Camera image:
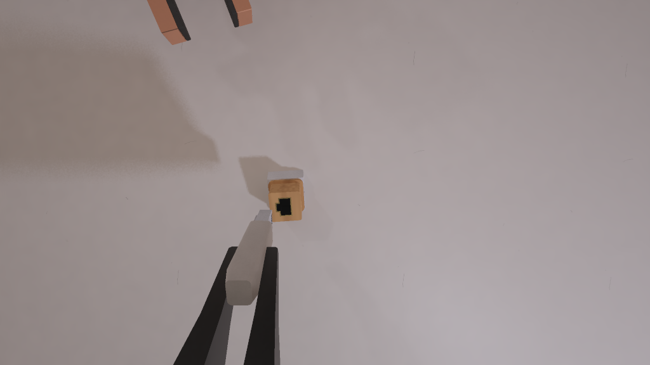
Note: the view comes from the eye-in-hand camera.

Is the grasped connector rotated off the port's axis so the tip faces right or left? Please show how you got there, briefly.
Tip at (266,218)
50 mm back along its center line: (243,280)
If it were straight, that would be at (249,282)
The difference has a component of 6.1 px left
At about 2.68 px/mm, that's 6.1 / 2.68 = 2.3 mm
Its rear end leans asin(2.3 / 50) = 3° that way, so its tip points right
Final answer: right
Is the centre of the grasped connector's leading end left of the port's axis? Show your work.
Tip at (266,218), port at (285,207)
Gap along the axis ≈ 20.2 mm
Pushed straight in, it lands at (270,203)
Its miss has a component of 15.3 px left
Scale that way ≈ 1.57 px/mm
Offset = 15.3 / 1.57 = 9.7 mm
Final answer: yes
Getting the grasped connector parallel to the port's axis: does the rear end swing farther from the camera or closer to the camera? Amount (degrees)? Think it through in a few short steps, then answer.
If it were straight, the grasped connector would be seen about 29° from end-on
It's seen about 29° from end-on
Its rear end leans 29 - 29 = 0°
Final answer: 0 deg
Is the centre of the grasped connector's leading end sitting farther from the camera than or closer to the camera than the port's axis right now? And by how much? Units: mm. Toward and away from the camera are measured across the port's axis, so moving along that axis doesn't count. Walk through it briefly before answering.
Tip at (266,218), port at (285,207)
Gap along the axis ≈ 20.2 mm
Pushed straight in, it lands at (270,203)
Its miss has a component of 0.8 px closer to the camera
Scale that way ≈ 1.4 px/mm
Offset = 0.8 / 1.4 = 0.6 mm
Final answer: closer, 0.6 mm
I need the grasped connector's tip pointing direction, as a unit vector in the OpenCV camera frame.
[-0.02, -0.31, 0.95]
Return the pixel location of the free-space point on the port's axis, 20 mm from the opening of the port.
(283,222)
